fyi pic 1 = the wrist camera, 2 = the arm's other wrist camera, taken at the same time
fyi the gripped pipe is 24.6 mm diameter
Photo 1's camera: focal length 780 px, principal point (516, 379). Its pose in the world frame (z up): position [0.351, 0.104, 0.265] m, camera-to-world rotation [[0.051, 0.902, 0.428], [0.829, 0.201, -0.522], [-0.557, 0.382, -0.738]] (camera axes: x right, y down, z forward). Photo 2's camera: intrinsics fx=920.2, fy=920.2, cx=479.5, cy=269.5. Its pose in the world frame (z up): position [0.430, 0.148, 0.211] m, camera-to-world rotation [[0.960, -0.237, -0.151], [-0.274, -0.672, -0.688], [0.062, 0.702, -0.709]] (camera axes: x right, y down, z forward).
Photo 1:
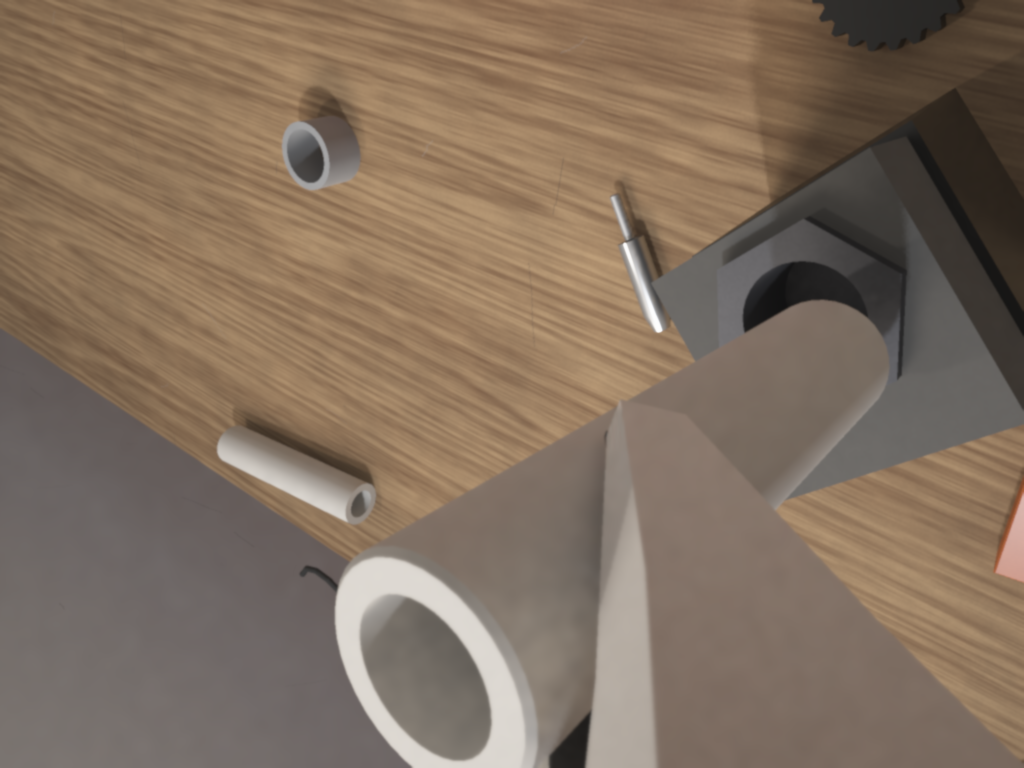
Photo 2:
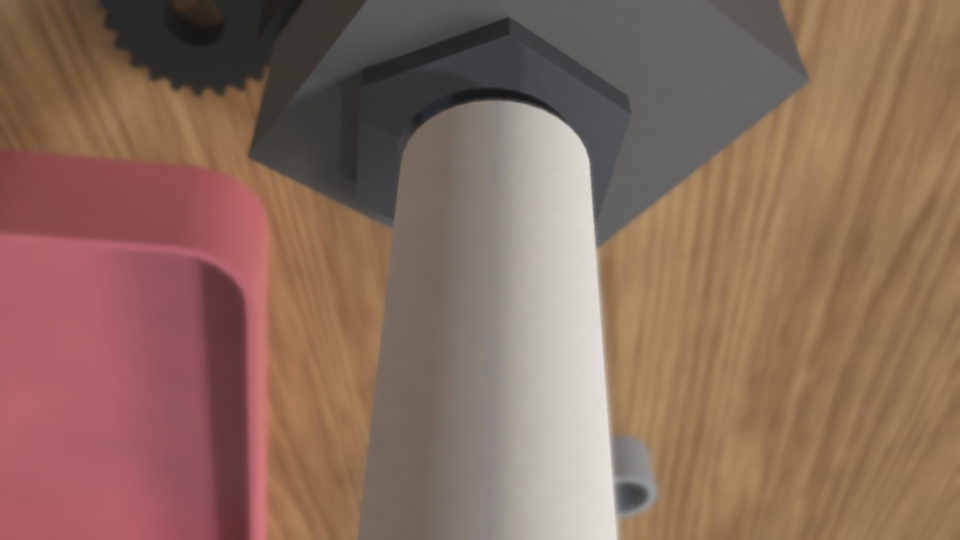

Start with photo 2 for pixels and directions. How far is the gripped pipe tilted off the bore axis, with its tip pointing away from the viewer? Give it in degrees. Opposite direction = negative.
-1

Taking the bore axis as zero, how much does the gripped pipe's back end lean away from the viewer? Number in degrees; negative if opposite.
1

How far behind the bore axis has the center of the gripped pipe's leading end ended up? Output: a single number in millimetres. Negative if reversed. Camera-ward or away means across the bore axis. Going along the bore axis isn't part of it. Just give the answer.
-9

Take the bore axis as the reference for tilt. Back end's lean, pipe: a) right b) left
b

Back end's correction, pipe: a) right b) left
a
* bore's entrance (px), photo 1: (802, 322)
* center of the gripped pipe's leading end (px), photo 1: (821, 362)
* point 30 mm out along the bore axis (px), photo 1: (748, 363)
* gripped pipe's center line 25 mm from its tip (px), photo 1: (775, 398)
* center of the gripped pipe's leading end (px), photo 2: (495, 174)
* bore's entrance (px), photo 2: (487, 159)
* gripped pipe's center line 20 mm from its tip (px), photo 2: (492, 294)
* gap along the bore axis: 13 mm
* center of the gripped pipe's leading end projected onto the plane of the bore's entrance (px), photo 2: (493, 112)
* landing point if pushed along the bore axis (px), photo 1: (840, 344)

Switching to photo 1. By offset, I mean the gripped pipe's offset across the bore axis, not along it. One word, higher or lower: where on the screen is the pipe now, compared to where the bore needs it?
lower
